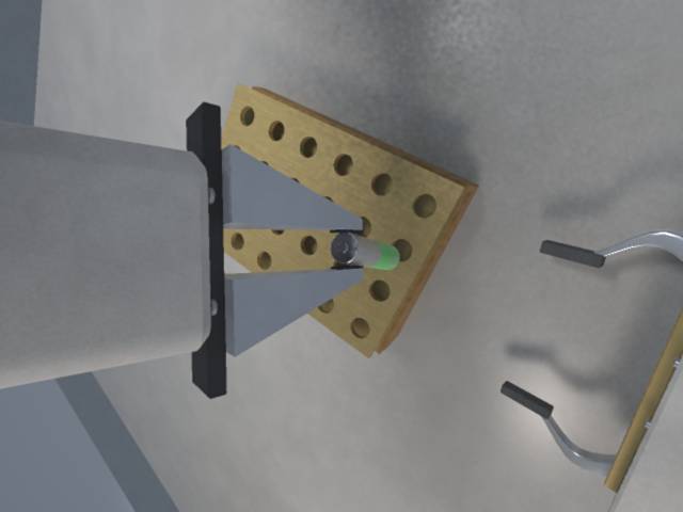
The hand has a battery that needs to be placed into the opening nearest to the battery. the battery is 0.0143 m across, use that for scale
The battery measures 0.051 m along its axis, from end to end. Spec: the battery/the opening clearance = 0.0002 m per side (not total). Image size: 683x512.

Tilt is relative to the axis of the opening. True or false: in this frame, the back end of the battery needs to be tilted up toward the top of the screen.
False
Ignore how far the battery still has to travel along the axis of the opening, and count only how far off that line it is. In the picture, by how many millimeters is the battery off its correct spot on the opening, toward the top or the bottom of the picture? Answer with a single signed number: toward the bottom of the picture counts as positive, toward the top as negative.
+2.0 mm
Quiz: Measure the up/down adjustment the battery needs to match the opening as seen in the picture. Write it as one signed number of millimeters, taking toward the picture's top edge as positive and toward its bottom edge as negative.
+2.0 mm
